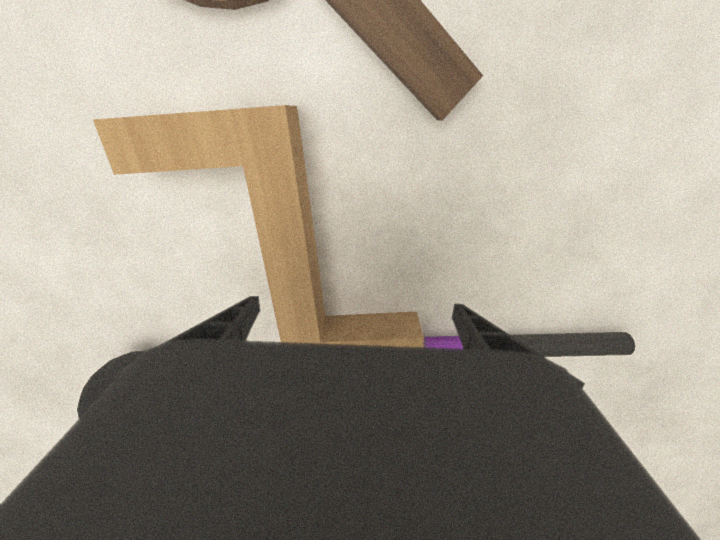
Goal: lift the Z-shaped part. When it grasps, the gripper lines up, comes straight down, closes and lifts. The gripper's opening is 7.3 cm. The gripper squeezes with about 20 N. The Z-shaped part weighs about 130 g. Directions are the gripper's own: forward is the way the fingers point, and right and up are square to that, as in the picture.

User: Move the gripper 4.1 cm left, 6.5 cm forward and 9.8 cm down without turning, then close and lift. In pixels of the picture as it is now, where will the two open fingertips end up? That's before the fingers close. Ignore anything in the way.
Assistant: (241, 372) and (347, 376)

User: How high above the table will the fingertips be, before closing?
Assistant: 2.3 cm

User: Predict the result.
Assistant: The fingers miss it, and close on air.
